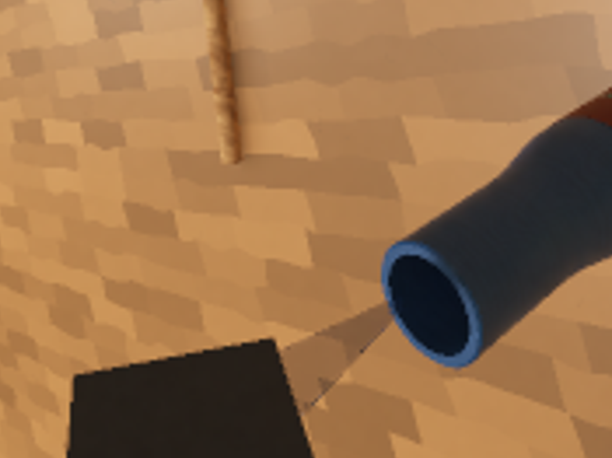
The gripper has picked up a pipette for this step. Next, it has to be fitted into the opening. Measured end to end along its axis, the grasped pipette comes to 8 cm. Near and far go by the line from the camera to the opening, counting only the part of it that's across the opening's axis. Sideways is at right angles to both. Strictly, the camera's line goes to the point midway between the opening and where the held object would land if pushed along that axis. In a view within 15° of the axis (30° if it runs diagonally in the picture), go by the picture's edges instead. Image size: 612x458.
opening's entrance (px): [427, 304]
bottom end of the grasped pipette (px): [400, 302]
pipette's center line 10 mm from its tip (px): [352, 337]
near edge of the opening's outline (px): [454, 285]
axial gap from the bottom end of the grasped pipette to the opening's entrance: 4.0 mm
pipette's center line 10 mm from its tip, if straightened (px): [352, 337]
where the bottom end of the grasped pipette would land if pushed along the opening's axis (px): [418, 289]
